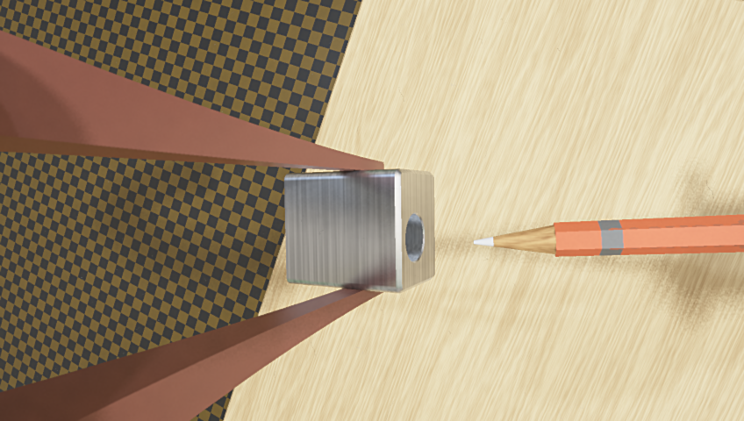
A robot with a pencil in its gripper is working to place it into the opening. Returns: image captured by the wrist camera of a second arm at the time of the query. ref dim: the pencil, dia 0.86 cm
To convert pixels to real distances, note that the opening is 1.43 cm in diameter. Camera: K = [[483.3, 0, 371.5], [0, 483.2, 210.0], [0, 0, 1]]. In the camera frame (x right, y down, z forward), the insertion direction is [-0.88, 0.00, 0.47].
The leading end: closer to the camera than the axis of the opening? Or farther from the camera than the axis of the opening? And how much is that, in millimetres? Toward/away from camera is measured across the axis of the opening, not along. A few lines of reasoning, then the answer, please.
Leading end at (473, 242), opening at (415, 237)
Gap along the axis ≈ 21.3 mm
Pushed straight in, it lands at (399, 239)
Its miss has a component of 16.0 px closer to the camera
Scale that way ≈ 1.38 px/mm
Offset = 16.0 / 1.38 = 11.6 mm
Final answer: 11.6 mm closer

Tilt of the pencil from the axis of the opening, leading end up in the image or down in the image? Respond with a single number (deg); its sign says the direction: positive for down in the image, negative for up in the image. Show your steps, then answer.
Leading end at (473, 242)
50 mm back along its center line: (691, 235)
If it were straight, that would be at (705, 250)
The difference has a component of 15.2 px up in the image
At about 4.49 px/mm, that's 15.2 / 4.49 = 3.4 mm
Its tail end leans asin(3.4 / 50) = 4° that way, so its leading end points down in the image
Final answer: 4

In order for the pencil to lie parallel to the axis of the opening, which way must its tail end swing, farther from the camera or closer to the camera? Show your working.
If it were straight, the pencil would be seen about 74° from end-on
It's seen about 87° from end-on
Its tail end leans 87 - 74 = 13° farther from the camera, so its leading end points closer to the camera
Final answer: closer
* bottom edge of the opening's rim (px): (414, 261)
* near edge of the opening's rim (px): (405, 237)
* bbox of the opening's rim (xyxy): [405, 214, 424, 261]
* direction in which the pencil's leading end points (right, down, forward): [-0.97, 0.05, 0.26]
